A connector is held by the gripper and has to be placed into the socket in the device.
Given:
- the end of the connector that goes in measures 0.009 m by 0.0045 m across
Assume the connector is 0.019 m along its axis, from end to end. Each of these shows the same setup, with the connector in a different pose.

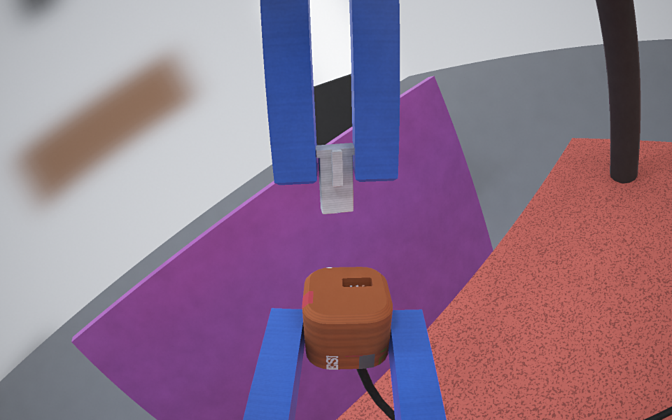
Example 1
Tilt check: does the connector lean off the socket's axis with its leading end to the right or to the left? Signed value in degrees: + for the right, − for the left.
1.2
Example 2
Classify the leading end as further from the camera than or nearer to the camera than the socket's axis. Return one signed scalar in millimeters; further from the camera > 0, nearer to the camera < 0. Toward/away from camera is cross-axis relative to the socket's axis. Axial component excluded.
-0.6
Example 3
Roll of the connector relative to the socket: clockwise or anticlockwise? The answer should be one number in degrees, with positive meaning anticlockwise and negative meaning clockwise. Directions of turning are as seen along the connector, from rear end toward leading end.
8.1
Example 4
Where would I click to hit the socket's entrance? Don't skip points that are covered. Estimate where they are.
[357, 282]
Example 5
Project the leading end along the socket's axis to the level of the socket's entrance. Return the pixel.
[337, 283]
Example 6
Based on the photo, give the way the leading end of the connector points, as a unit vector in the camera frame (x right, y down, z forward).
[0.03, 0.90, 0.44]

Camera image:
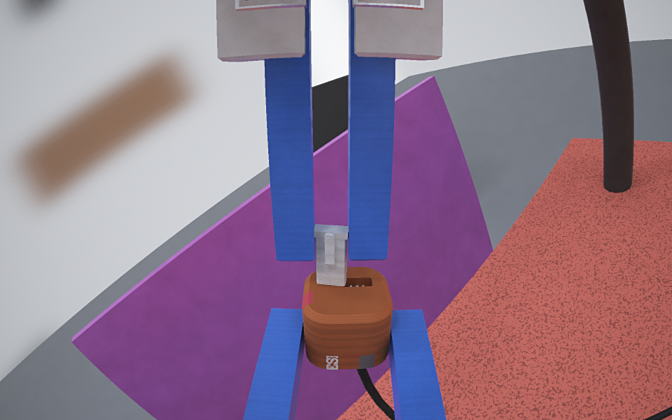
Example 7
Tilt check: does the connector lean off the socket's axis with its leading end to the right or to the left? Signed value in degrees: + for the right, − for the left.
-0.3
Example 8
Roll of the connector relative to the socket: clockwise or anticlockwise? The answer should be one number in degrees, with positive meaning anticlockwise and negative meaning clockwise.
-10.3
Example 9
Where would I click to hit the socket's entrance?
[357, 282]
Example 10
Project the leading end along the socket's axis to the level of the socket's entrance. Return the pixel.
[331, 282]
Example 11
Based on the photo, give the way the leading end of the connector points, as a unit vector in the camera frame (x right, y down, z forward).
[0.00, 0.92, 0.38]

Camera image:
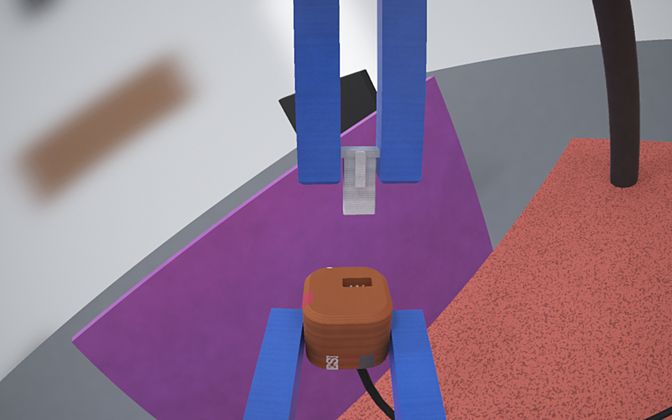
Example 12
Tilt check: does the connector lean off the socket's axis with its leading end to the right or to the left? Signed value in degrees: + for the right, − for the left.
0.0
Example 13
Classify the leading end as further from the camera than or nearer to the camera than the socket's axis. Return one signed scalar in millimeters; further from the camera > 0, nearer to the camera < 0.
0.0
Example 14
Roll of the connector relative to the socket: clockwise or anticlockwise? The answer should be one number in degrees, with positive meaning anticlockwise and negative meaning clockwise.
0.0
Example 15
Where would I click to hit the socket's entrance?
[357, 282]
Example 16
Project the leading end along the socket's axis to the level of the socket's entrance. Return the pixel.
[357, 282]
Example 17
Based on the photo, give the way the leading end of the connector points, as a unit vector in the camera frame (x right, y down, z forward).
[0.01, 0.92, 0.38]

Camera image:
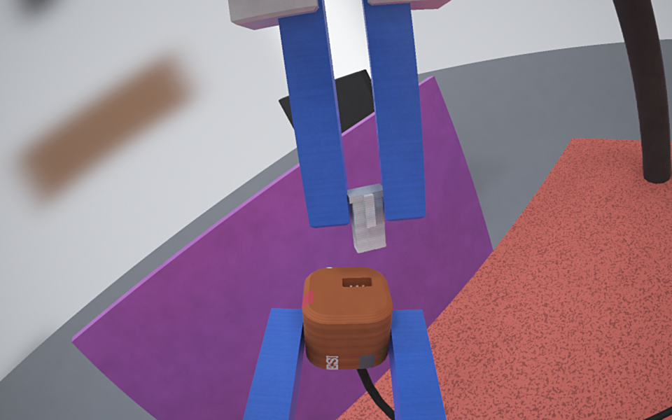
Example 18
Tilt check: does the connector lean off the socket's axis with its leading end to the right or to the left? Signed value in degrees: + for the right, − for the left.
6.1
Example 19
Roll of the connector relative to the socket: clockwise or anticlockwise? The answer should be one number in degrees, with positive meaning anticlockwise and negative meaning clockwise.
11.7
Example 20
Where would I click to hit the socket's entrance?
[357, 282]
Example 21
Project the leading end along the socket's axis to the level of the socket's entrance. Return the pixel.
[368, 282]
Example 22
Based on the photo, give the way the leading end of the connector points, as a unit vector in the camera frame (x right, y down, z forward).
[0.12, 0.89, 0.44]

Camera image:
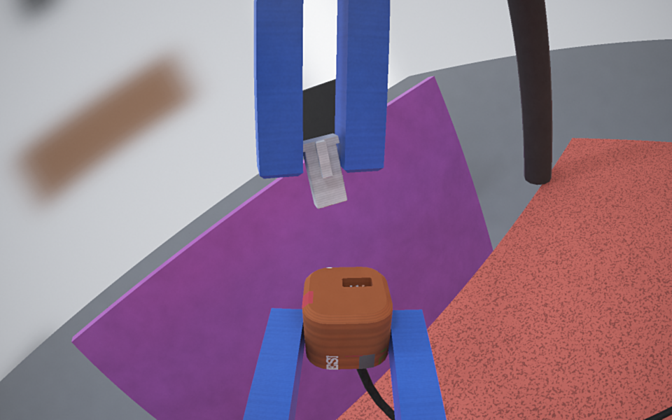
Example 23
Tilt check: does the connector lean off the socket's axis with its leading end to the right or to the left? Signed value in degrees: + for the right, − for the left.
10.4
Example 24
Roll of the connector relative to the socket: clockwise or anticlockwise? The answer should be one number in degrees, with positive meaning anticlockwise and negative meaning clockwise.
15.0
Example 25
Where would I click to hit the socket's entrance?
[357, 282]
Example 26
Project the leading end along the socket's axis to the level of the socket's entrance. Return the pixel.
[332, 282]
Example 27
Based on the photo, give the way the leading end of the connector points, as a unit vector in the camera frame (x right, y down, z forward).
[0.19, 0.91, 0.38]

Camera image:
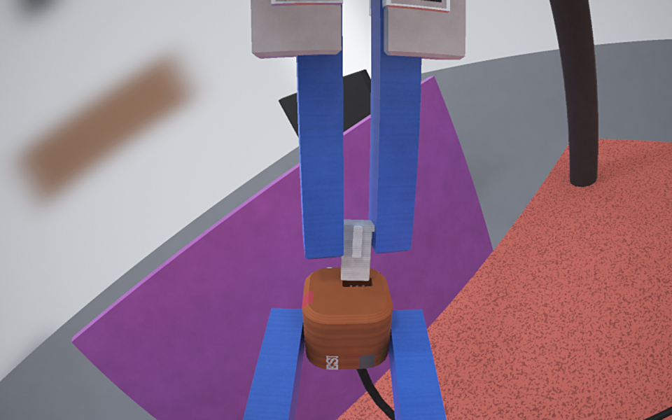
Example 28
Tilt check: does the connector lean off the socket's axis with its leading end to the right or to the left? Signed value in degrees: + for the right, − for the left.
-1.7
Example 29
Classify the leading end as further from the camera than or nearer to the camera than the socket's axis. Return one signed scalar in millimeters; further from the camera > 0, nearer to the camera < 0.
1.1
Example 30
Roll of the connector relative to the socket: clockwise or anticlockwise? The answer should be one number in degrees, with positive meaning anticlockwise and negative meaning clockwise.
-1.5
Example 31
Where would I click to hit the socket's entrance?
[357, 282]
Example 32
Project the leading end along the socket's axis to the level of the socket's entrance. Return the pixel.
[354, 280]
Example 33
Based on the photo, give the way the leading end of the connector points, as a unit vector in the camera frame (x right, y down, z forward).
[-0.03, 0.96, 0.28]
